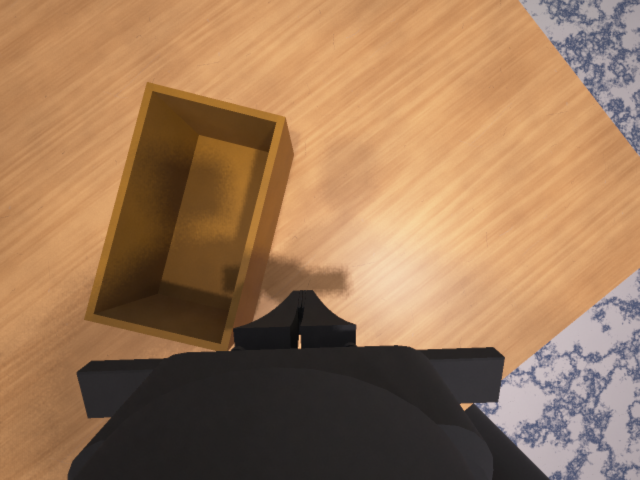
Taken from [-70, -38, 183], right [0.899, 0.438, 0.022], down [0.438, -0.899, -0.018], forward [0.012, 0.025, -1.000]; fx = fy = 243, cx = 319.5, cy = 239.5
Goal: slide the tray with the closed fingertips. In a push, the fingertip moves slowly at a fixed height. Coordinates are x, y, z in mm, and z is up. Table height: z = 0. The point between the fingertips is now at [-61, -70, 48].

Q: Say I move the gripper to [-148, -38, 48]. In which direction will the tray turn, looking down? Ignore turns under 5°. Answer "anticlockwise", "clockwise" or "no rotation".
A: anticlockwise

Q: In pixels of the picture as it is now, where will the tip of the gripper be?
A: [187, 182]
